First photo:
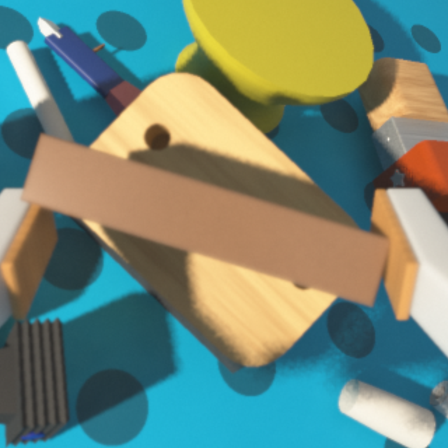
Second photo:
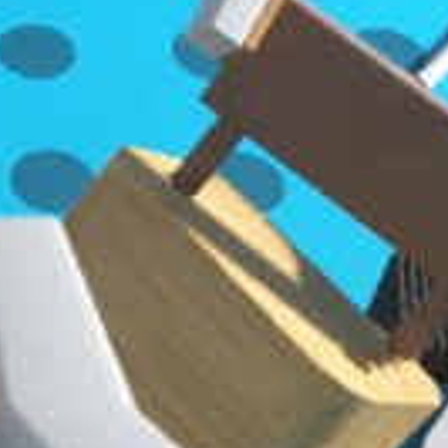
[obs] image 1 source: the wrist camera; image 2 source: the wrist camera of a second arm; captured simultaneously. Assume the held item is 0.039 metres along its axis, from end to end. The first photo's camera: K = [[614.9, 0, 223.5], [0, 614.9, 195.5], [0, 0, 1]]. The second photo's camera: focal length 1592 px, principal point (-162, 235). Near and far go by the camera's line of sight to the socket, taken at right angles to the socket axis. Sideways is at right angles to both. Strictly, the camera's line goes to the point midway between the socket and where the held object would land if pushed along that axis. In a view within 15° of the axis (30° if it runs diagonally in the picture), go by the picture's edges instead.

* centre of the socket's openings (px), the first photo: (230, 206)
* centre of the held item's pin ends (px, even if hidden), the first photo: (209, 221)
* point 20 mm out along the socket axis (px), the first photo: (231, 202)
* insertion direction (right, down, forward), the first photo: [0.00, 0.05, 1.00]
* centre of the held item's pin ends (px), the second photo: (288, 269)
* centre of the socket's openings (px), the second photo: (264, 267)
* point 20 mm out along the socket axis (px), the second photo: (338, 181)
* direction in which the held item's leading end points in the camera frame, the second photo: [-0.53, 0.76, 0.38]
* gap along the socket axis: 1.1 mm
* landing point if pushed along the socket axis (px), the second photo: (284, 274)
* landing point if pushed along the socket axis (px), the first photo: (209, 221)
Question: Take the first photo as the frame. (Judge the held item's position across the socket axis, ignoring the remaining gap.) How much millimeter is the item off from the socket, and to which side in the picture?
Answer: 5.0 mm to the left
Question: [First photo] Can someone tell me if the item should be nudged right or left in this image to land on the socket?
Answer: It should be nudged right.
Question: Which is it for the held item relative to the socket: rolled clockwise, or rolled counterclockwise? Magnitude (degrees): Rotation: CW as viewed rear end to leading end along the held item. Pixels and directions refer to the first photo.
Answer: 27 deg counterclockwise
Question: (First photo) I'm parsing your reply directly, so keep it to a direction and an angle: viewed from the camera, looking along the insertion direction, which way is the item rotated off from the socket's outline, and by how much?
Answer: counterclockwise 27°
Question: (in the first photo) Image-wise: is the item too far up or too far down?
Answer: Too far down
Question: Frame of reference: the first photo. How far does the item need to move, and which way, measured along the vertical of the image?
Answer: 3.5 mm toward the top
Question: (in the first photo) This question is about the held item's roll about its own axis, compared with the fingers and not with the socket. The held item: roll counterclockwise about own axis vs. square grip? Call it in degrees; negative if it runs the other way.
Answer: -17
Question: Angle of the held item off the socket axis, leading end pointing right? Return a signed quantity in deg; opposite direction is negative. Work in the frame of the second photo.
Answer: 1
